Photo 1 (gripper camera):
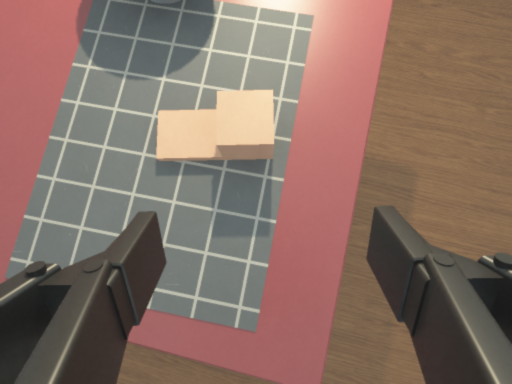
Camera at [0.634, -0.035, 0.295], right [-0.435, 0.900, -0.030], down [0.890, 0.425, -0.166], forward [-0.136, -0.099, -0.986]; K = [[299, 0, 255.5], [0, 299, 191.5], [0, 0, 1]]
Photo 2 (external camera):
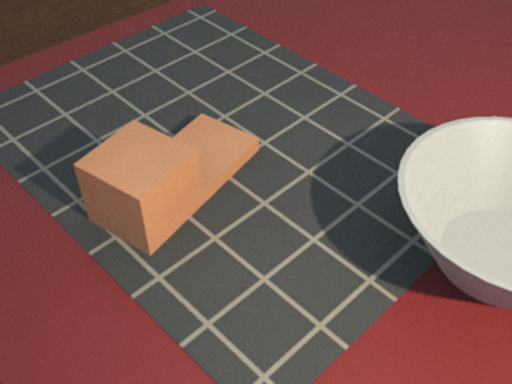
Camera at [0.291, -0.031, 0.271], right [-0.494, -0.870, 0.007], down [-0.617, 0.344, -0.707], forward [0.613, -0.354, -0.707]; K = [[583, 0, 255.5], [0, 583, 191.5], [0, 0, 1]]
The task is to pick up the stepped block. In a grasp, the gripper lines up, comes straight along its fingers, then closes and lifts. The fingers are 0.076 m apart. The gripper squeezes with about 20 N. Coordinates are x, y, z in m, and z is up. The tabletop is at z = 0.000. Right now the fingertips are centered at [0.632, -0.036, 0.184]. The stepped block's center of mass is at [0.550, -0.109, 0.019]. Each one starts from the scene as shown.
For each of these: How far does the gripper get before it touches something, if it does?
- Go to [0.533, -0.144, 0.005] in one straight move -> About 0.169 m
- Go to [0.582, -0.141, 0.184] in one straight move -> All the way
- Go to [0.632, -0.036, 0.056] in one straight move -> All the way
